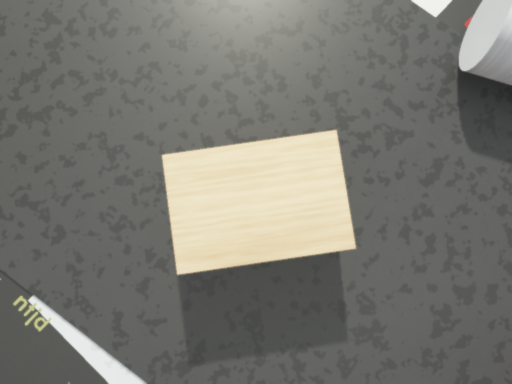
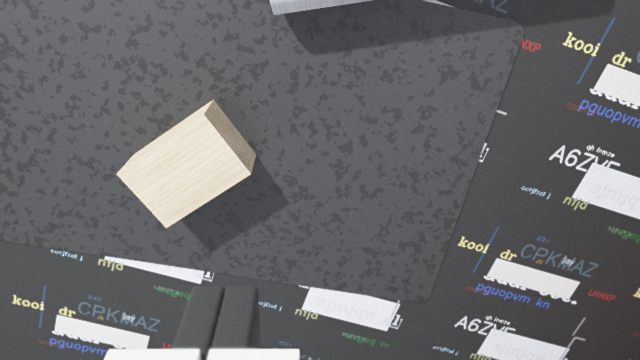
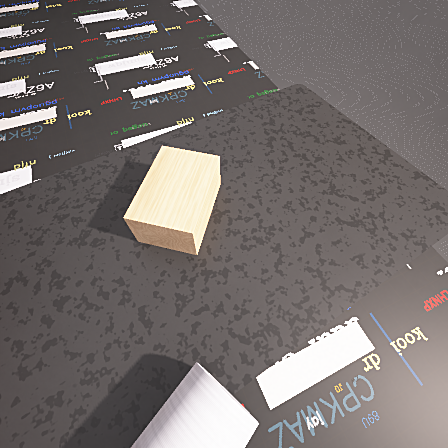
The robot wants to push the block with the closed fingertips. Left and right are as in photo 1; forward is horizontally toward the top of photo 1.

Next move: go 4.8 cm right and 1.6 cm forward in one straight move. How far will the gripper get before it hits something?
All the way
